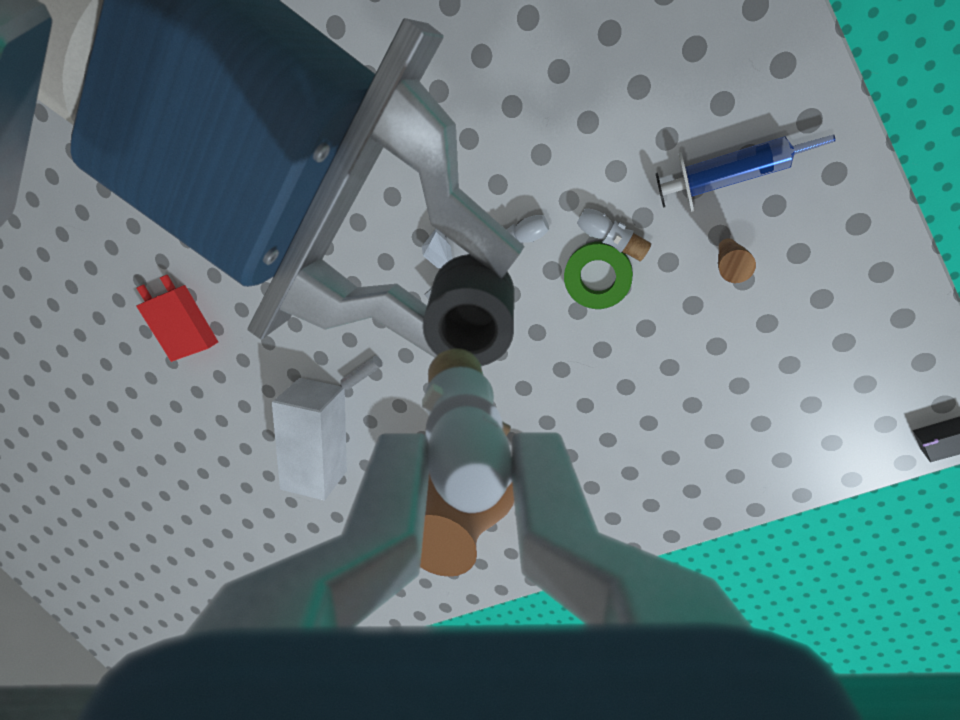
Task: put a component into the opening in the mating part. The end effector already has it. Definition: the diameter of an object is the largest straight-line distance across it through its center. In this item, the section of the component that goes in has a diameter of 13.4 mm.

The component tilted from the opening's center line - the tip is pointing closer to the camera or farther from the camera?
Farther
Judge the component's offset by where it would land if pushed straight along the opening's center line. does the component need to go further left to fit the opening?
no
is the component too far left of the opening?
yes
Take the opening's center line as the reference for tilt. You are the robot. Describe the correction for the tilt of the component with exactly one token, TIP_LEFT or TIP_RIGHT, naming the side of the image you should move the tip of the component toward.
TIP_RIGHT
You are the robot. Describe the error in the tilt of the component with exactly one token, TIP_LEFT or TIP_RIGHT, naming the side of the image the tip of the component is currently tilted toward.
TIP_LEFT
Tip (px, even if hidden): [454, 373]
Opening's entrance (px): [468, 329]
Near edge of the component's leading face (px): [457, 349]
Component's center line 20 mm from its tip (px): [461, 411]
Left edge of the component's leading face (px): [429, 370]
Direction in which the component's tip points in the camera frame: [-0.11, -0.40, 0.91]
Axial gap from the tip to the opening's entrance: 21.4 mm
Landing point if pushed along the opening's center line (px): [461, 328]
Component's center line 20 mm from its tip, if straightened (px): [446, 425]
